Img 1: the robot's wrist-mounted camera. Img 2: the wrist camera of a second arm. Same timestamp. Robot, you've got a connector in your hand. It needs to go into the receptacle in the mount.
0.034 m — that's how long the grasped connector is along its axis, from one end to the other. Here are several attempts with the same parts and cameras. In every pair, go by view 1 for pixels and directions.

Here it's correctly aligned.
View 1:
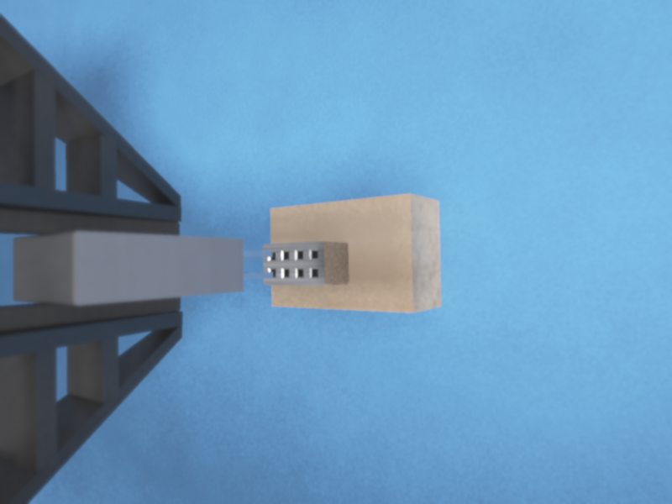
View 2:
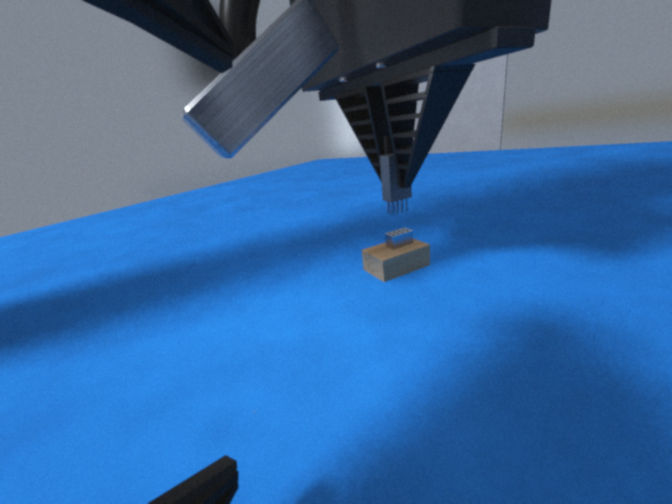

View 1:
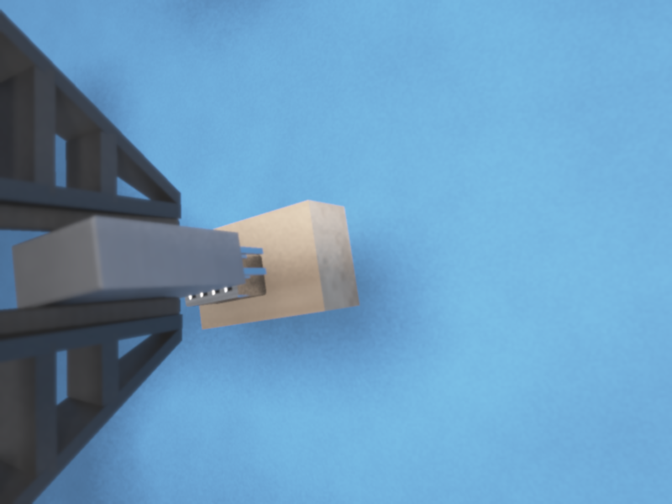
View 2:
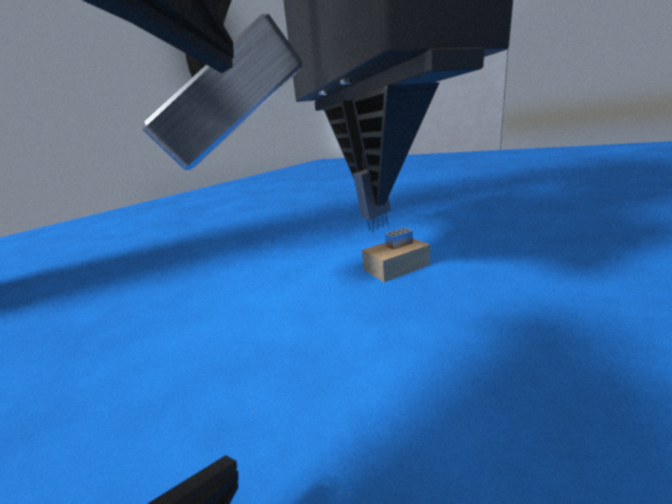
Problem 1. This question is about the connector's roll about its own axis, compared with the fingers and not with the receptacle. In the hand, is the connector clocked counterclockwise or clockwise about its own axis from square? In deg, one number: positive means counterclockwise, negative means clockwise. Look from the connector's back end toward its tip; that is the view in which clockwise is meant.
11

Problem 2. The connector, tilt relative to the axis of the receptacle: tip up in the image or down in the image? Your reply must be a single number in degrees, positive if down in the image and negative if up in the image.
1

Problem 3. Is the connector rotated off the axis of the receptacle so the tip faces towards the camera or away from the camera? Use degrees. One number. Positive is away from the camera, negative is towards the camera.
6

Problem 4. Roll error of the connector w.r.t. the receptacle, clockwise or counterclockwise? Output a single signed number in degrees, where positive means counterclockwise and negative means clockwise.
1

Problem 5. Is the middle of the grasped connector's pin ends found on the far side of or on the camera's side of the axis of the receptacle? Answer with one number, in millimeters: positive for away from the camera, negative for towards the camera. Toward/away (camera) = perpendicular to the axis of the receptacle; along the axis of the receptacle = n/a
-14.5
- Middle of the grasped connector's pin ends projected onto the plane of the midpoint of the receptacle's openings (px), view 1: (262, 267)
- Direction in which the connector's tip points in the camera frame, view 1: [0.44, 0.03, 0.90]
